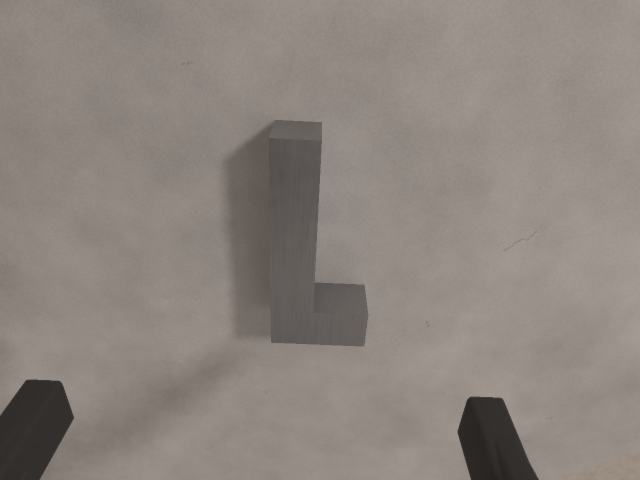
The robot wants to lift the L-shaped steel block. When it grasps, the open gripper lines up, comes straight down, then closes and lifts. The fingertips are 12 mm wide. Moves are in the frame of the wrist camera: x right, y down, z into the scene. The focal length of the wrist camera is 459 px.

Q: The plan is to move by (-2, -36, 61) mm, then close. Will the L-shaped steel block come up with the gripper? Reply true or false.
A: true
